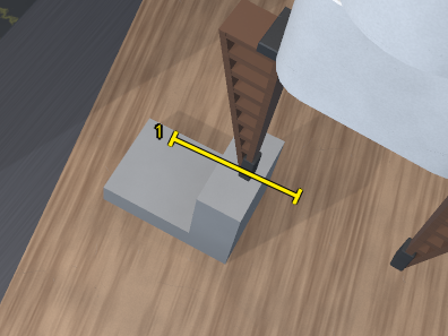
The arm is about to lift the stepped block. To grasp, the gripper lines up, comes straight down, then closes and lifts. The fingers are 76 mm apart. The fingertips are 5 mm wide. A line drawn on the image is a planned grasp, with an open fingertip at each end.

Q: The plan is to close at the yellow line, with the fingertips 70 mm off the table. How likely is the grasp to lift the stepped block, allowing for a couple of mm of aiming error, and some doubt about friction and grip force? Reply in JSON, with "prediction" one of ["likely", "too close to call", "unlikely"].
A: {"prediction": "unlikely"}
